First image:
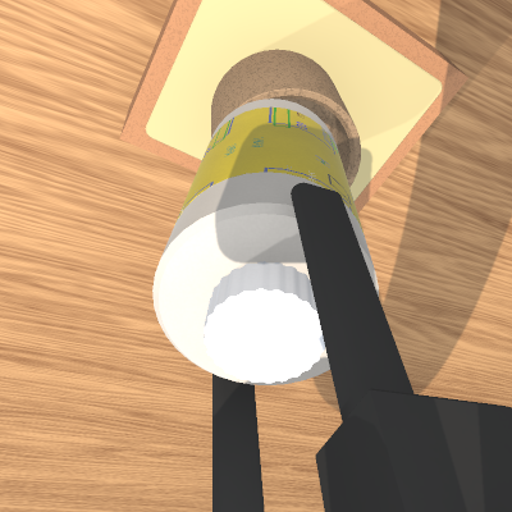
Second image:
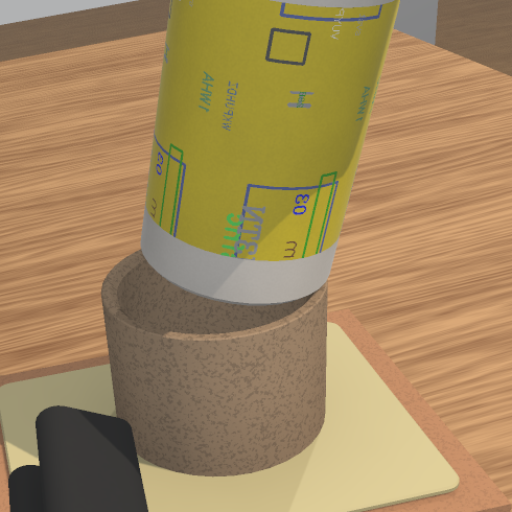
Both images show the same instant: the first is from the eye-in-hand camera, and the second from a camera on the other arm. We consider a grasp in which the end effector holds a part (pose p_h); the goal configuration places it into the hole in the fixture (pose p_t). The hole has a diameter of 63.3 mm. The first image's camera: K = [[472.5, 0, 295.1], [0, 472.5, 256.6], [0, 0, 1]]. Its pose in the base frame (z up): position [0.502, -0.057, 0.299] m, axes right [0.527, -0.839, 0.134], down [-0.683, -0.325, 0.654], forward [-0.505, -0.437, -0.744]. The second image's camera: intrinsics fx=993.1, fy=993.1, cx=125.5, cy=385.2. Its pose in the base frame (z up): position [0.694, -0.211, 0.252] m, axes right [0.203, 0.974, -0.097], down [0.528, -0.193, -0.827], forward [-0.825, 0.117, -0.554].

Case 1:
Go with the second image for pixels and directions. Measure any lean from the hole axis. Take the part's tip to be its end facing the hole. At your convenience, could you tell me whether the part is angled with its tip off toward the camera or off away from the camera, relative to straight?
Away

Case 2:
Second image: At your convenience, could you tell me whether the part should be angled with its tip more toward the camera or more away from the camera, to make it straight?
Toward

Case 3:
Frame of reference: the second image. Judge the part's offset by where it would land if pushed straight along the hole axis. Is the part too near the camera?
No

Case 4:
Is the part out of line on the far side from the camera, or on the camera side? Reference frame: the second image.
On the far side from the camera, 3 mm.

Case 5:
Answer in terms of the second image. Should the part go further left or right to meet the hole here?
left

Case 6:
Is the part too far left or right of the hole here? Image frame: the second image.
right
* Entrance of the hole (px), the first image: (287, 163)
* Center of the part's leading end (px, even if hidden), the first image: (273, 165)
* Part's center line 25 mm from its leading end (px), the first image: (272, 185)
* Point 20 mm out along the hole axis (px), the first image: (292, 185)
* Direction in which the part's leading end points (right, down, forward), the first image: [-0.02, -0.52, 0.85]
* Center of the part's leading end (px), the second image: (234, 257)
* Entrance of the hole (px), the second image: (212, 280)
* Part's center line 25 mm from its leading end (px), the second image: (247, 187)
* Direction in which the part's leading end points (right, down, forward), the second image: [-0.10, 0.80, 0.59]
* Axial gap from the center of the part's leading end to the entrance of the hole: 6 mm
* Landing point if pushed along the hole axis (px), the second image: (234, 274)
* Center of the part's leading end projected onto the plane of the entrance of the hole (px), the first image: (272, 158)
